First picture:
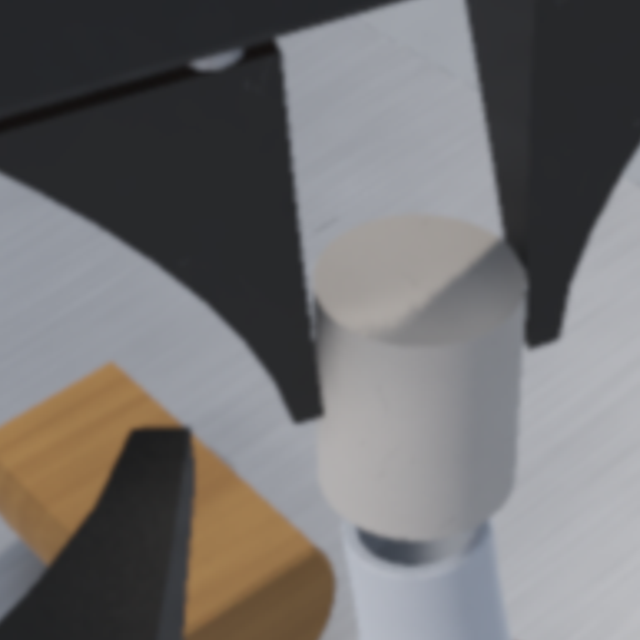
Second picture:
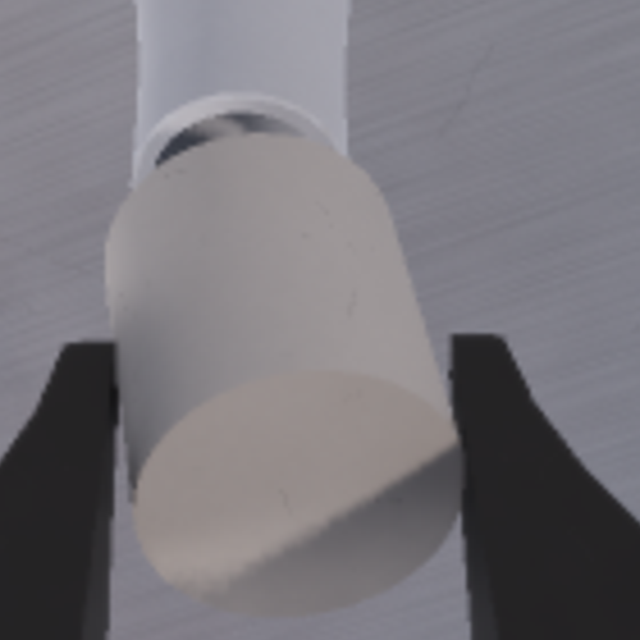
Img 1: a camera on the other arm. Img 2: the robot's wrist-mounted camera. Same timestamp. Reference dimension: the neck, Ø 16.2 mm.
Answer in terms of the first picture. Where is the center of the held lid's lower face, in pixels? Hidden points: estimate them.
(416, 472)
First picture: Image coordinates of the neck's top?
(417, 520)
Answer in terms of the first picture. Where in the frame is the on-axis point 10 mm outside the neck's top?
(407, 454)
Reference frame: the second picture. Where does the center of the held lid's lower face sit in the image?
(249, 253)
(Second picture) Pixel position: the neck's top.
(240, 187)
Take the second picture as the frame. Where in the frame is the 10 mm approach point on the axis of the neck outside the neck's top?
(240, 270)
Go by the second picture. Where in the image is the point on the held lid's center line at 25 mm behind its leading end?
(300, 494)
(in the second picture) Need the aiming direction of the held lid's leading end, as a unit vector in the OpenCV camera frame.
[-0.15, -0.65, 0.75]
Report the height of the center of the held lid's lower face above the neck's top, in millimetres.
7.5 mm
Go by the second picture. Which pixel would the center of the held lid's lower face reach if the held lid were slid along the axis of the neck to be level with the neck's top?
(249, 192)
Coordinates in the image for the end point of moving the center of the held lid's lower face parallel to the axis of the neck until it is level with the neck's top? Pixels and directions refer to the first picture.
(424, 521)
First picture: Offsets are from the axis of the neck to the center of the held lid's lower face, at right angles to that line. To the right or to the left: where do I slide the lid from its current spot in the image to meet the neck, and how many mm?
To the left, 0.7 mm
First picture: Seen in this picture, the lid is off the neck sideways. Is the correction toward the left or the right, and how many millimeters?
Toward the left, 0.7 mm
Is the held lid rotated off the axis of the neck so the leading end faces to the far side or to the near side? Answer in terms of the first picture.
Near side
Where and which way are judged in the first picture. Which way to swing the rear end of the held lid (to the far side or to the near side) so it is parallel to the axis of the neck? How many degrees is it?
Near side, 2°
